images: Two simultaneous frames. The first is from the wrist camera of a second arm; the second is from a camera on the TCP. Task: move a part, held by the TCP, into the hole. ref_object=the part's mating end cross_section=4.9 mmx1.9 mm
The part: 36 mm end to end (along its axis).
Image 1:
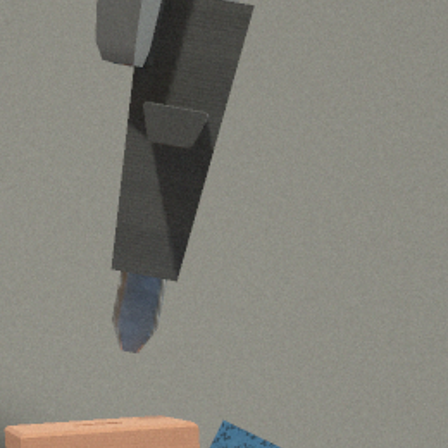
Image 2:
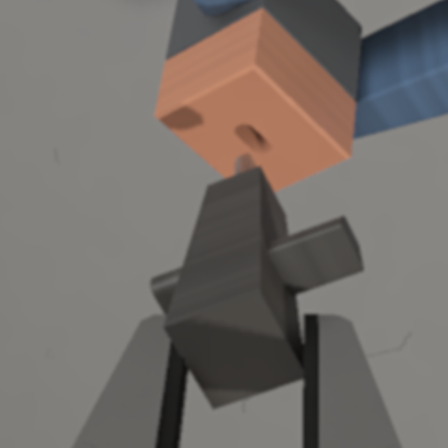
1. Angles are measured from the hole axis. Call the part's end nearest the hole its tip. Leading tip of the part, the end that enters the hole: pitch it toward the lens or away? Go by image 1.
Toward the lens
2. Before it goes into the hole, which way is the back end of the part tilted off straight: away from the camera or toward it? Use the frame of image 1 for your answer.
The back end is tilted 12° toward the camera.
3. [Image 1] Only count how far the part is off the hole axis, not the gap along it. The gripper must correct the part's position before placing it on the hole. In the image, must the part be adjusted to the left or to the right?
To the left
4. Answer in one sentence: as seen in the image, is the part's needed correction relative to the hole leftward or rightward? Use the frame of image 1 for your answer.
Its needed correction is leftward.
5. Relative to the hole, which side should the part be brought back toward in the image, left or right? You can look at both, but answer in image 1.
Left
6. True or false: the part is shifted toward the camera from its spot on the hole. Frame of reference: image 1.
True
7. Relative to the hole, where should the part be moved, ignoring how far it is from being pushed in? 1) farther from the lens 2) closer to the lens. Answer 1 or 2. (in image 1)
1
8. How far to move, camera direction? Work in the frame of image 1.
3 mm away from the camera.
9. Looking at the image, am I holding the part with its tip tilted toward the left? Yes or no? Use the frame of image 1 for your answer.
Yes
